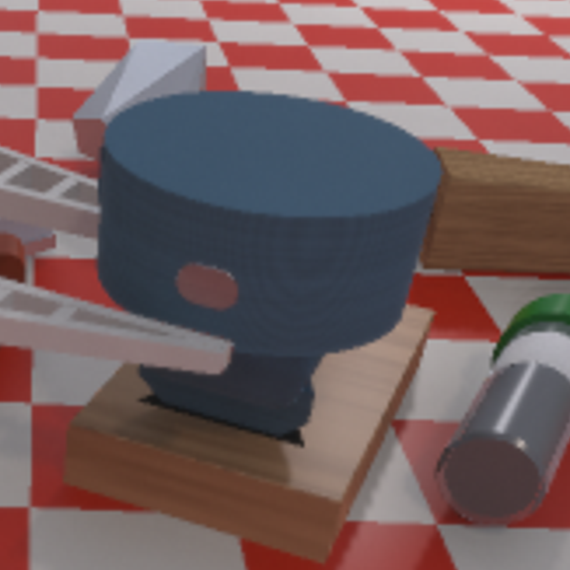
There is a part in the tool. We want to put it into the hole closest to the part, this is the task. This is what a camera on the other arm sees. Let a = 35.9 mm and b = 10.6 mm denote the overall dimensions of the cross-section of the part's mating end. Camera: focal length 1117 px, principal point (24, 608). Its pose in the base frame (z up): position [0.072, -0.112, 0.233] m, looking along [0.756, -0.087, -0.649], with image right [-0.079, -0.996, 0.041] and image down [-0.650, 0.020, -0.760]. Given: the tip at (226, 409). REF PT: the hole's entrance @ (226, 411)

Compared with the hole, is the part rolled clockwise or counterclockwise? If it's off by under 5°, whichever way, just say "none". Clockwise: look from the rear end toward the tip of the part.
none
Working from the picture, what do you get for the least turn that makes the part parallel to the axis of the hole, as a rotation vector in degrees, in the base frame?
[2, 5, 0]
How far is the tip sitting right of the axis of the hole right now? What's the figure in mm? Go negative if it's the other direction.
-0.1
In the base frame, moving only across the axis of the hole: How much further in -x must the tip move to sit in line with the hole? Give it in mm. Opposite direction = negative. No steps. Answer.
0.0
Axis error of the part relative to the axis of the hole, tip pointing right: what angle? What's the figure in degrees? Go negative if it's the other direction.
1
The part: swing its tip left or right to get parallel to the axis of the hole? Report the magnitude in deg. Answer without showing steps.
1° left
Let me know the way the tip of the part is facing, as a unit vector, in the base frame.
[0.08, -0.04, -1.00]
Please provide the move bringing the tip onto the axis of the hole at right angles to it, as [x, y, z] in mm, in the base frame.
[0.0, -0.1, 0.0]
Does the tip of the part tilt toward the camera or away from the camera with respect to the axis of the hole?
away
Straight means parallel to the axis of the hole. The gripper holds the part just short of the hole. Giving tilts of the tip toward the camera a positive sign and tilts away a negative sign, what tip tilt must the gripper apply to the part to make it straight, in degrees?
+5°
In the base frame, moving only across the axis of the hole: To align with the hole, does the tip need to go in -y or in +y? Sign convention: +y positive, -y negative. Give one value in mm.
-0.1
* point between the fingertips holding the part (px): (264, 310)
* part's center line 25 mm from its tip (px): (244, 299)
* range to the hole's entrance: 23.8 cm
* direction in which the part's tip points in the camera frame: [-0.01, 0.70, 0.71]
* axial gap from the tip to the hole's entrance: 0.6 mm
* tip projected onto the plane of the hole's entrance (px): (226, 411)
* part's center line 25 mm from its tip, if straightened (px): (247, 294)
